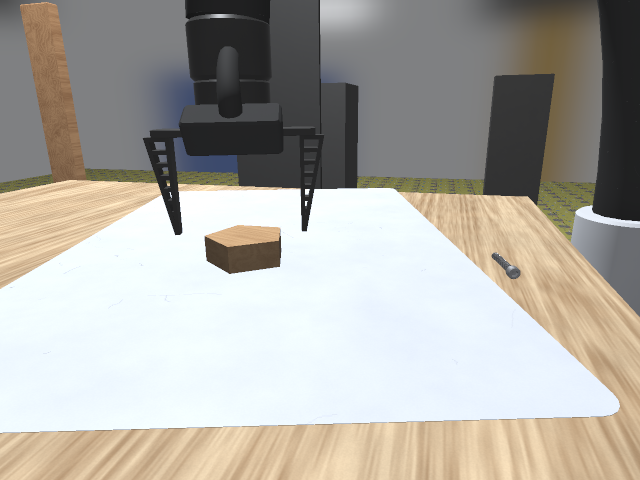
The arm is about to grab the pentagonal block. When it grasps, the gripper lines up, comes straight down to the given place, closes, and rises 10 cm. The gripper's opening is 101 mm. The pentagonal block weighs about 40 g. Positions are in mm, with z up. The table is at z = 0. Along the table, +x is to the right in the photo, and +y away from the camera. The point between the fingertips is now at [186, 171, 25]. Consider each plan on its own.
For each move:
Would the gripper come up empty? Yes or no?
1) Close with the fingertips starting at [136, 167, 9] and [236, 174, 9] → No
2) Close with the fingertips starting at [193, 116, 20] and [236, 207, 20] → Yes
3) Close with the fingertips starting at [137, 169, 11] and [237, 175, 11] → No
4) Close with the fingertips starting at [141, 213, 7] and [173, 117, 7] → Yes
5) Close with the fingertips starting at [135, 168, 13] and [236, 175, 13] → No
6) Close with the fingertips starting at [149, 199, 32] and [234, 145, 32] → Yes
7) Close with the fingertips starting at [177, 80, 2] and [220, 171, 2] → Yes
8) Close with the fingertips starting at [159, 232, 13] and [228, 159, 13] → Yes
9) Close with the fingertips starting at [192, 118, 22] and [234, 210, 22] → Yes
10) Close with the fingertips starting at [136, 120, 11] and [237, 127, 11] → Yes
